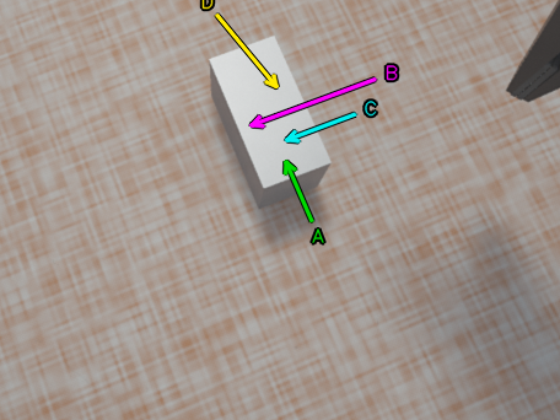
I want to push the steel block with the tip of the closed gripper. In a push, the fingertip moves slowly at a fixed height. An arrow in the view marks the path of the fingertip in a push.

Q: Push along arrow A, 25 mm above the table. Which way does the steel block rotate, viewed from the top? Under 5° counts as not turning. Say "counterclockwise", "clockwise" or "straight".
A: straight
